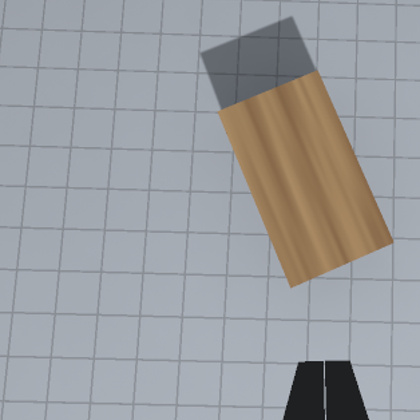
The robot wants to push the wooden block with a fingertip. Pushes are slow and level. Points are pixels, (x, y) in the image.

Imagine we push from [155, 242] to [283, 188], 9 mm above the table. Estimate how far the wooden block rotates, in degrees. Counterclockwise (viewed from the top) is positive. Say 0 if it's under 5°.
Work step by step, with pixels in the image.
In the image, it goes mostly right.
The center of mass is at [305, 179].
The push's line passes through the center of mass.
Pushing right, through the center of mass, slides it with almost no turn.
Answer: 0
